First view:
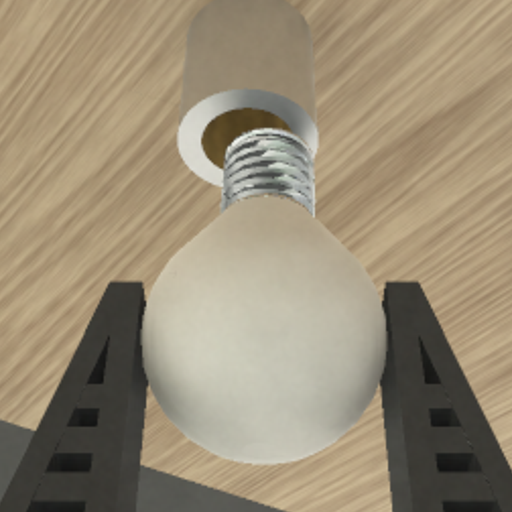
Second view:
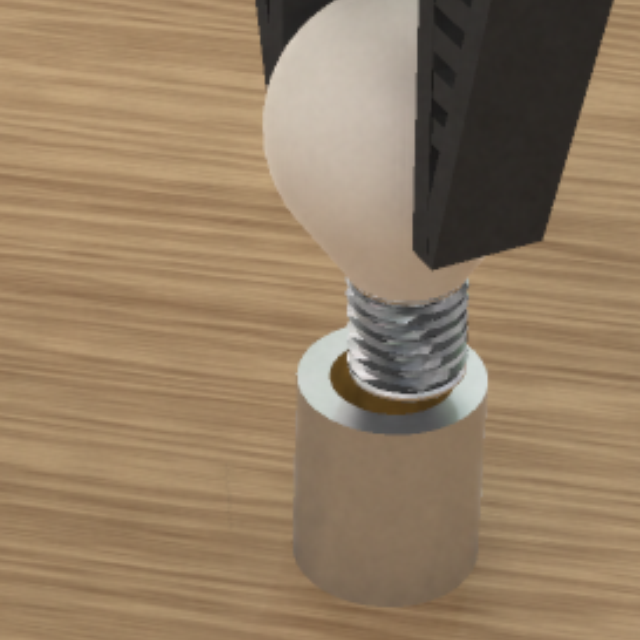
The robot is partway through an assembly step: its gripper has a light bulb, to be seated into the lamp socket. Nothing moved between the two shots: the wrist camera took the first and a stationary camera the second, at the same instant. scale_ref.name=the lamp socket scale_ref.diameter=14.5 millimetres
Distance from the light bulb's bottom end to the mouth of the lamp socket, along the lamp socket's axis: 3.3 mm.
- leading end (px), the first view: (269, 157)
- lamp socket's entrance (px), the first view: (247, 143)
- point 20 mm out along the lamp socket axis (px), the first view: (246, 241)
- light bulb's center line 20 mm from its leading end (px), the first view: (266, 261)
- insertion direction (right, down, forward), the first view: [0.00, -0.74, 0.67]
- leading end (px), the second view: (407, 368)
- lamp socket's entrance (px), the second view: (392, 376)
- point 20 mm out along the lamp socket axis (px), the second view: (398, 231)
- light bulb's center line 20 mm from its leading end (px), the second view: (407, 220)
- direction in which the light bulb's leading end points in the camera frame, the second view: [0.00, 0.88, 0.47]
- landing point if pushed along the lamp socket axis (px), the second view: (406, 392)
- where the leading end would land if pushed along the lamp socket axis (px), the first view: (269, 142)
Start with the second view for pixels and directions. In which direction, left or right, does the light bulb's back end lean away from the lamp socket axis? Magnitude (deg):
2 degrees left
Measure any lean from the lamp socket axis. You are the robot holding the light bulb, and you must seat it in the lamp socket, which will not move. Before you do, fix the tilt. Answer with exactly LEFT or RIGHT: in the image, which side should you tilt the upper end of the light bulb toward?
RIGHT
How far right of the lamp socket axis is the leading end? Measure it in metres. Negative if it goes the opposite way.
+0.002
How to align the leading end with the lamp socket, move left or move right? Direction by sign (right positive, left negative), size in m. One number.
-0.002
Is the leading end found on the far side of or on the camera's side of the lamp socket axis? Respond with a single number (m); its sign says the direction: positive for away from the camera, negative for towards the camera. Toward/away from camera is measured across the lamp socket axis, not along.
-0.003
